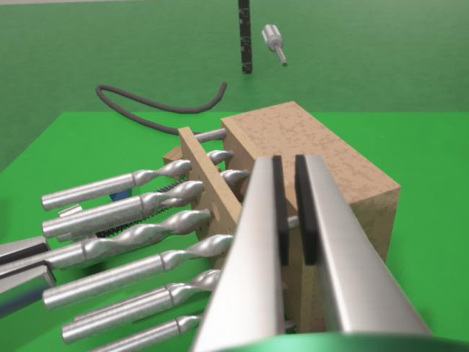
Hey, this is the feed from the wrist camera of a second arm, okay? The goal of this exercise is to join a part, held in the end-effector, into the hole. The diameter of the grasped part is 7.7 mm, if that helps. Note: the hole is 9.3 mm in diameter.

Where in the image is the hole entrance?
(215, 210)
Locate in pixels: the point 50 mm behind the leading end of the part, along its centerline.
(89, 248)
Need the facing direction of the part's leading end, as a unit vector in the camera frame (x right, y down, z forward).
[0.92, -0.27, 0.28]
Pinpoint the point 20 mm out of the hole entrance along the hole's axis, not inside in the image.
(171, 224)
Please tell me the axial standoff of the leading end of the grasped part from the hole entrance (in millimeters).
3.4 mm
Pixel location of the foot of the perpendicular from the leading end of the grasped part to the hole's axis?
(208, 212)
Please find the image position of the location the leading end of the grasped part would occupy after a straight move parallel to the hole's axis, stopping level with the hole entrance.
(215, 210)
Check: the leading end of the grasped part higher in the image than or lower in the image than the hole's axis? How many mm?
Higher, 0.1 mm
